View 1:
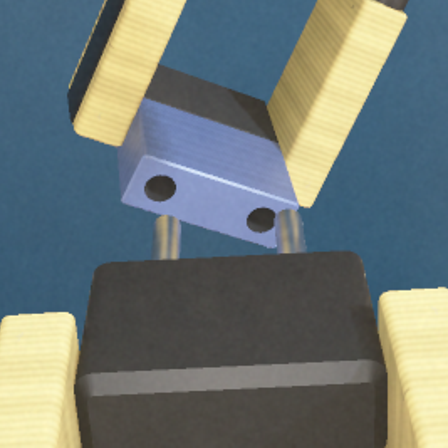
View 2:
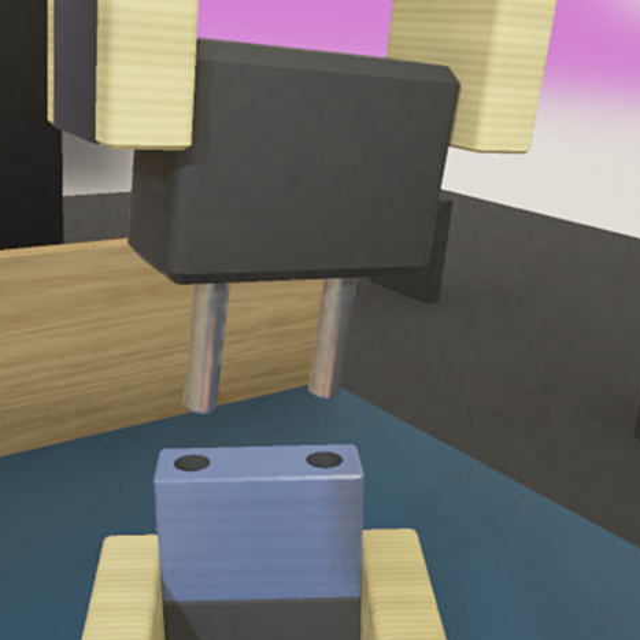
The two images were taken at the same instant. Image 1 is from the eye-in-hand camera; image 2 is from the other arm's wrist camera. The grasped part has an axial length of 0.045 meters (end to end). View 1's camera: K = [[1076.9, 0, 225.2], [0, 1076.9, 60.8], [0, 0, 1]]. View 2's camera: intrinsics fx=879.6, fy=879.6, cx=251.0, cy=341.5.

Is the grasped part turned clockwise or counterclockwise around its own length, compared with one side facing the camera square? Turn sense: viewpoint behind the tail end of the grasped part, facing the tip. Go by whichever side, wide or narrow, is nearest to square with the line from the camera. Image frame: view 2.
Counterclockwise

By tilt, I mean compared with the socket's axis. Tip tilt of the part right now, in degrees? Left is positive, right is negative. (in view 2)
+8°

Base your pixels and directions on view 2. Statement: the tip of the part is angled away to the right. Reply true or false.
false

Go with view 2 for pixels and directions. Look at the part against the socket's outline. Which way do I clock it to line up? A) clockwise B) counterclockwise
A

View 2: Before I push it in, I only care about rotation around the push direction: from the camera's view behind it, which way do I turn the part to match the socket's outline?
Clockwise

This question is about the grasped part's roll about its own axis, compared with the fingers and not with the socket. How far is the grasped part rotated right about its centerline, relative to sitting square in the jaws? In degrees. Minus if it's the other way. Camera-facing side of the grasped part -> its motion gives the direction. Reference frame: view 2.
0

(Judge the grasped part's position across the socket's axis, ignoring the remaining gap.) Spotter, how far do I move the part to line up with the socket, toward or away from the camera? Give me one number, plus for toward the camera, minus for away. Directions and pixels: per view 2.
-4.6 mm

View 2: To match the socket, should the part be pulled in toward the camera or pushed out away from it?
Pushed out
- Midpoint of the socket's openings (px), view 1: [211, 204]
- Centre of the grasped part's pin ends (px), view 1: [227, 222]
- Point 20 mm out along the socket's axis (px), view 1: [227, 280]
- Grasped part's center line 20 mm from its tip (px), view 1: [229, 299]
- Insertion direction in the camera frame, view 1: [-0.13, -0.46, 0.88]
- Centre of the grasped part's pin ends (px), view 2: [263, 400]
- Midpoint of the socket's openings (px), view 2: [258, 461]
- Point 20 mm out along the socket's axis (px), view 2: [254, 329]
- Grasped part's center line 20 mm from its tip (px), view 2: [282, 256]
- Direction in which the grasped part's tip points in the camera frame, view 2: [-0.11, 0.93, 0.34]
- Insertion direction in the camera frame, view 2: [0.03, 0.94, 0.33]
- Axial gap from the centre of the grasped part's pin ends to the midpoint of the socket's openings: 11.4 mm
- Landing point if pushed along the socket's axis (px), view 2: [265, 476]
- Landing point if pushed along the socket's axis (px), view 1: [218, 181]
